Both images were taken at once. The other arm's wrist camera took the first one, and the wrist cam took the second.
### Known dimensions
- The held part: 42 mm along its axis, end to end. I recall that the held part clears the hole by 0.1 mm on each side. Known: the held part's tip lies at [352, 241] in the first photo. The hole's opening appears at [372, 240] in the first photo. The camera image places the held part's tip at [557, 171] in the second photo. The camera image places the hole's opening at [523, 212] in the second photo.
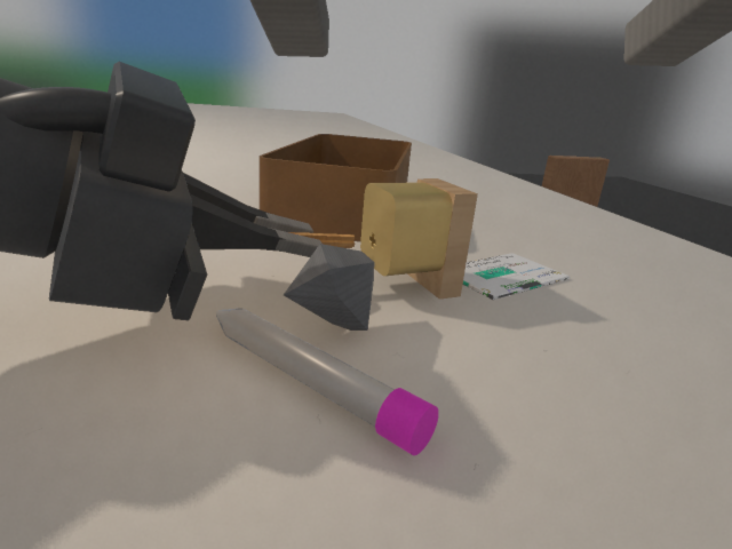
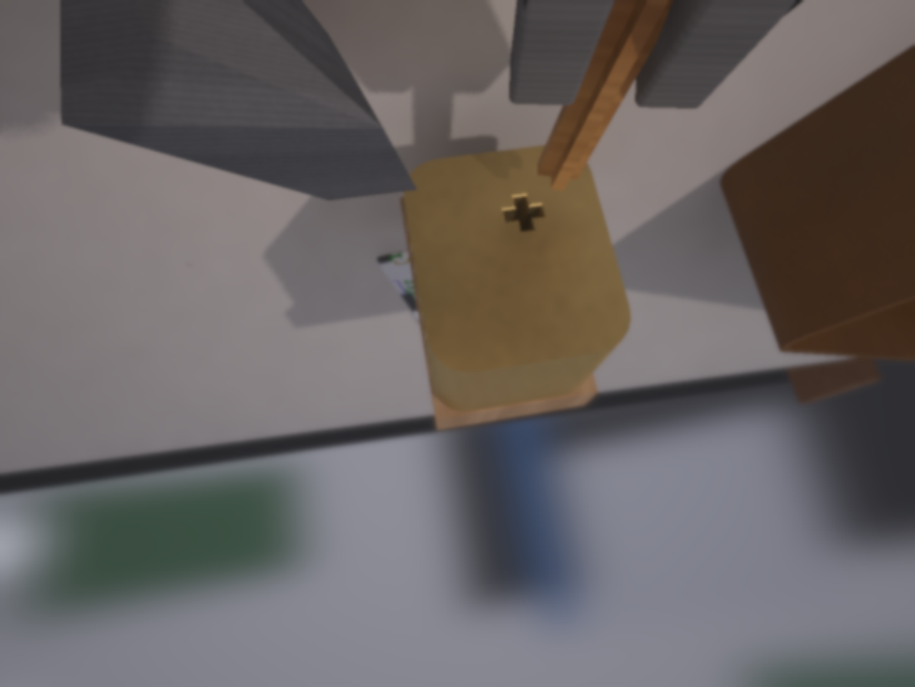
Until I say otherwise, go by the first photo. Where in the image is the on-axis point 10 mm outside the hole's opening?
[355, 241]
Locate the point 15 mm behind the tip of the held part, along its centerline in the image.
[326, 240]
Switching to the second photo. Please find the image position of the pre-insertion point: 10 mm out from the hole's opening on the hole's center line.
[531, 181]
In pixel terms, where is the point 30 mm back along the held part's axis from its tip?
[625, 35]
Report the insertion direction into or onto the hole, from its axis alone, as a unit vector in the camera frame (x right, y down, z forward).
[-0.03, 0.30, 0.95]
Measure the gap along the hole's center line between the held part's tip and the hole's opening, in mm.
9.1 mm
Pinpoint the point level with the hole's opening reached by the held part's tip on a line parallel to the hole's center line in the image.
[548, 201]
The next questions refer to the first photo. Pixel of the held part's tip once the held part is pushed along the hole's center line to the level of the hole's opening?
[368, 240]
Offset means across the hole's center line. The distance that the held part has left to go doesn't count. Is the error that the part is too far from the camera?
Yes
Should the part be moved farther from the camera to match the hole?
No
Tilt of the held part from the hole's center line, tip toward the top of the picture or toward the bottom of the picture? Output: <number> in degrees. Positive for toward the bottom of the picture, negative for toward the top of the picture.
+6
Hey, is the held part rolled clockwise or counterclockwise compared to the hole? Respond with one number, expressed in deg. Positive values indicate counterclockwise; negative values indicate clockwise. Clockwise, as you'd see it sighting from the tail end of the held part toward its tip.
-12
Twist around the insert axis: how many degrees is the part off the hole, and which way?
12°, clockwise
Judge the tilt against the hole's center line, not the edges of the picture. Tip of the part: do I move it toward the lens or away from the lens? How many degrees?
Away from the lens, 3°
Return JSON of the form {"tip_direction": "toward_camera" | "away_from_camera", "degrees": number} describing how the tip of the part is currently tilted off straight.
{"tip_direction": "toward_camera", "degrees": 3}
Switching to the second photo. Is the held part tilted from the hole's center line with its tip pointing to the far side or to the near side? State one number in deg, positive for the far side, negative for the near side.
+1
